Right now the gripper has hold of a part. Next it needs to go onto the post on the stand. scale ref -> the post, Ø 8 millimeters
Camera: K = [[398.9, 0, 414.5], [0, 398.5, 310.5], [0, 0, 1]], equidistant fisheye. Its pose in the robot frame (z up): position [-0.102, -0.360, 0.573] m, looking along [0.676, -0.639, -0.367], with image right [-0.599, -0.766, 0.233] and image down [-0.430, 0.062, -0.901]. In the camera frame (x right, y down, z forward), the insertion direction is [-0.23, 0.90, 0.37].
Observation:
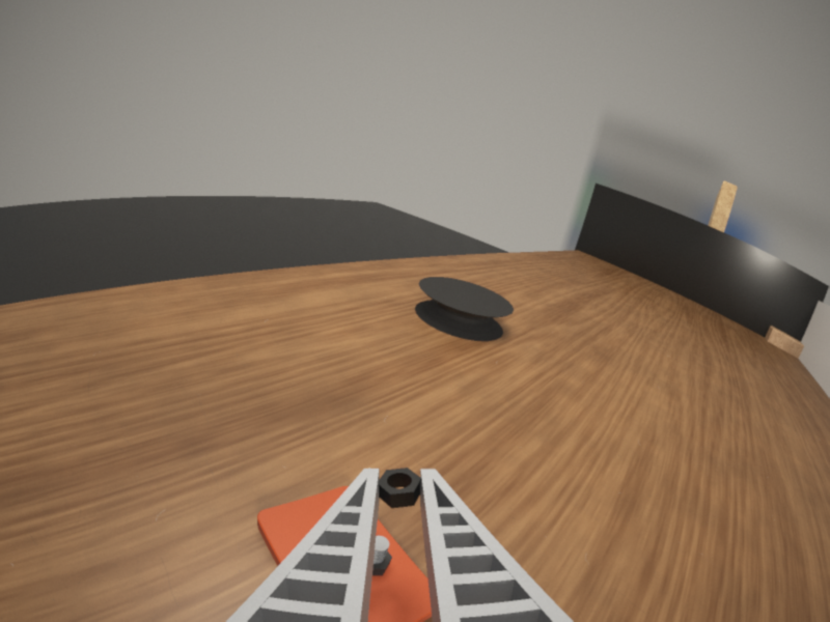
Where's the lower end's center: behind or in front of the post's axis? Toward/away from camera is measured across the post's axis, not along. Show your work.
Lower end at (400, 495), post at (380, 542)
Gap along the axis ≈ 36.8 mm
Pushed straight on, it lands at (380, 550)
Its miss has a component of 7.6 px toward the viewer
Scale that way ≈ 1.94 px/mm
Offset = 7.6 / 1.94 = 3.9 mm
Answer: in front

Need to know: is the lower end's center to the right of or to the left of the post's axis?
right

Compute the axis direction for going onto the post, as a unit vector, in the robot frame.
[0.00, 0.00, -1.00]

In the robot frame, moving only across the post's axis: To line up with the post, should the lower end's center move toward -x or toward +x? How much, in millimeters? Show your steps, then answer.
Move to the right ≈ -1.3 mm, along [-0.76, -0.65, 0.00]
Move away from the viewer ≈ 3.9 mm, along [0.65, -0.76, 0.00]
x: -1.3 × -0.76 + 3.9 × 0.65 = 3.5 mm
Answer: 3.5 mm +x

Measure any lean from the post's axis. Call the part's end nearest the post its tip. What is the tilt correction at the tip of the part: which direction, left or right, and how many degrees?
Left, 15°

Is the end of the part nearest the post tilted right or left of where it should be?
right

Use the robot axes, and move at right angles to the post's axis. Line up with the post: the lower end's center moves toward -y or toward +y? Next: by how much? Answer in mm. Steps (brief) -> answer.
Move to the right ≈ -1.3 mm, along [-0.76, -0.65, 0.00]
Move away from the viewer ≈ 3.9 mm, along [0.65, -0.76, 0.00]
y: -1.3 × -0.65 + 3.9 × -0.76 = -2.1 mm
Answer: 2.1 mm -y

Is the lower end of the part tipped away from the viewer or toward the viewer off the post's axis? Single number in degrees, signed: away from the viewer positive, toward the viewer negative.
-3

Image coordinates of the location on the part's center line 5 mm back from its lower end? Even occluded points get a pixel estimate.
(399, 484)

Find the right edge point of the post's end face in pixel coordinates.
(389, 545)

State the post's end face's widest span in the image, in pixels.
19

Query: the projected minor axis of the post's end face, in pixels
15

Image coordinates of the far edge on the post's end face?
(382, 535)

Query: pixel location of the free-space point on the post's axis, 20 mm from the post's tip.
(389, 514)

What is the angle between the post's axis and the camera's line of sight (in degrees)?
35

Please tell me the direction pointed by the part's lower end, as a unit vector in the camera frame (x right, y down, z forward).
[0.02, 0.96, 0.28]

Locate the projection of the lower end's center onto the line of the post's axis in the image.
(399, 486)
